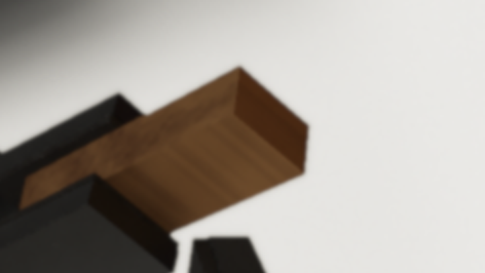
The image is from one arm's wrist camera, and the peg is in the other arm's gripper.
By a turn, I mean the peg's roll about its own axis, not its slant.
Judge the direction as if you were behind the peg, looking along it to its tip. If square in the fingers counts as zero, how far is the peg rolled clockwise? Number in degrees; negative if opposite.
4
